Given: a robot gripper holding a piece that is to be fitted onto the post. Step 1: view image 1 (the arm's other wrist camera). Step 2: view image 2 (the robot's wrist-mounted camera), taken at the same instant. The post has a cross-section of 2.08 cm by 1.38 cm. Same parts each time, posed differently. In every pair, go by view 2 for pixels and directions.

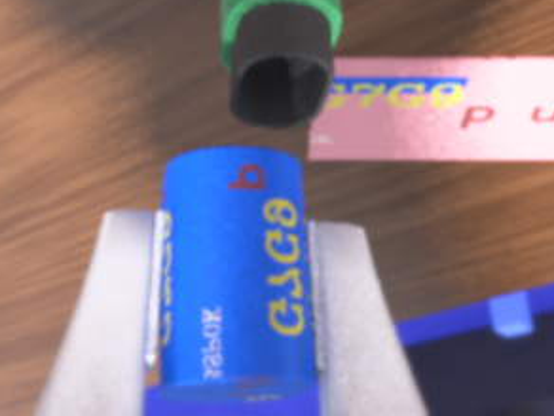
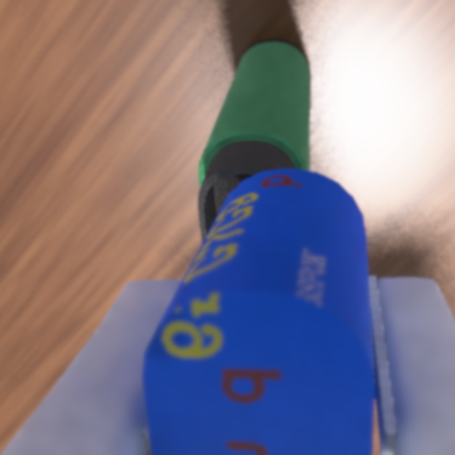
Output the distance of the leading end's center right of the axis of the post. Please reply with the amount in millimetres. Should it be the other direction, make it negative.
6.4
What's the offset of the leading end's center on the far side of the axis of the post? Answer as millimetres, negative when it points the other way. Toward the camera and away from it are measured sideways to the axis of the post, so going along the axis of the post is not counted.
-4.2
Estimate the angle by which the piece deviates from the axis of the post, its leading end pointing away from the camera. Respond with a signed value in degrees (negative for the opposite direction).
7.3
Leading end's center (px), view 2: x=292, y=262

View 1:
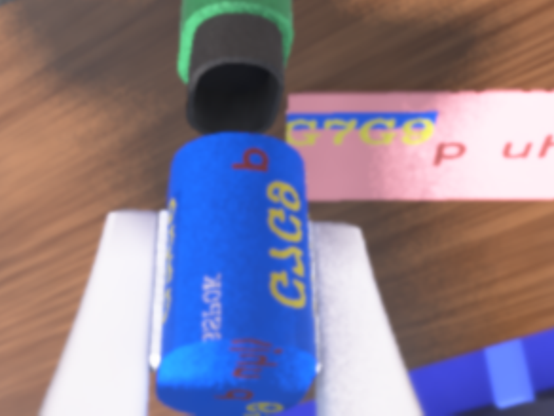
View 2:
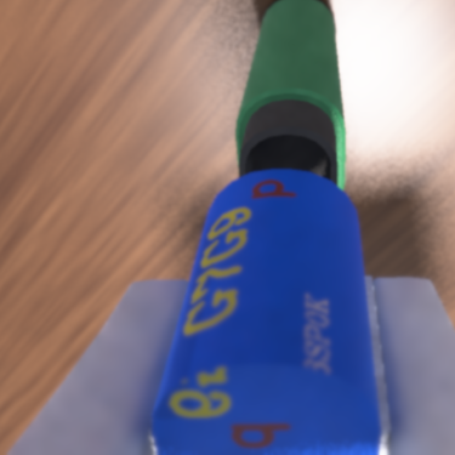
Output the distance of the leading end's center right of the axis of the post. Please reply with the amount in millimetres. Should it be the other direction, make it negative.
0.0
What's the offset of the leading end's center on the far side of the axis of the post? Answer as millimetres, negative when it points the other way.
0.0
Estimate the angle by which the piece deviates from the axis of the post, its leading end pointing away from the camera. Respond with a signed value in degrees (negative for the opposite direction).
0.0
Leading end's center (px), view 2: x=284, y=253

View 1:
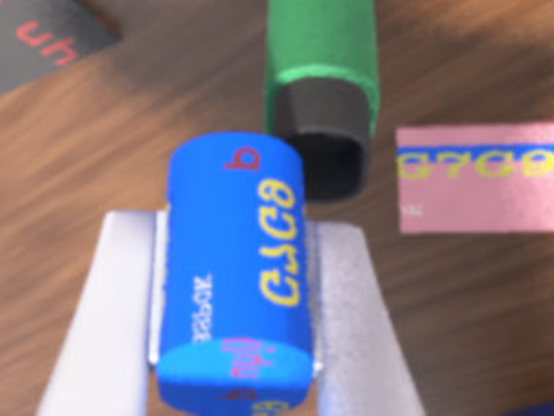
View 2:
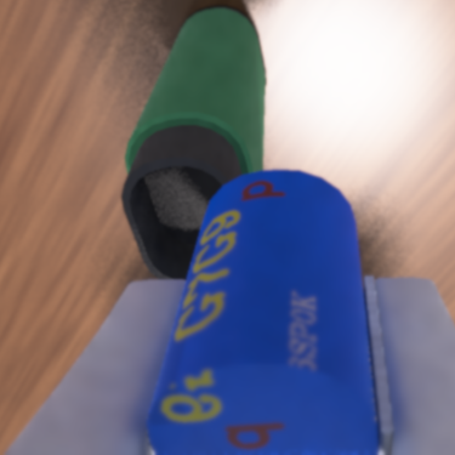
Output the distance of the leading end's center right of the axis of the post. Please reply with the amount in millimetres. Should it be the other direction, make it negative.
12.3
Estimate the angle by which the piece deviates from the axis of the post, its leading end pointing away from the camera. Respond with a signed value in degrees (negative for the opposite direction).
-1.4
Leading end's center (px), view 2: x=284, y=253
